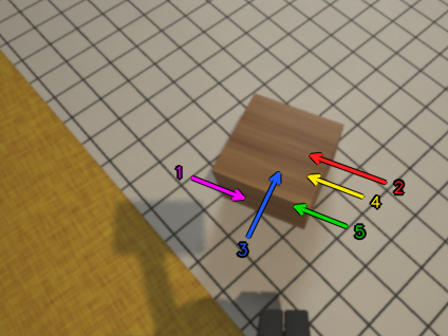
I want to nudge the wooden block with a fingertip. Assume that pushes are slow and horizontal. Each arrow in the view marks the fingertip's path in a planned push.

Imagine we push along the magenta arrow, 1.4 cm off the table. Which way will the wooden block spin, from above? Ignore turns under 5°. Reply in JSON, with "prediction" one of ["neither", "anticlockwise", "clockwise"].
{"prediction": "anticlockwise"}
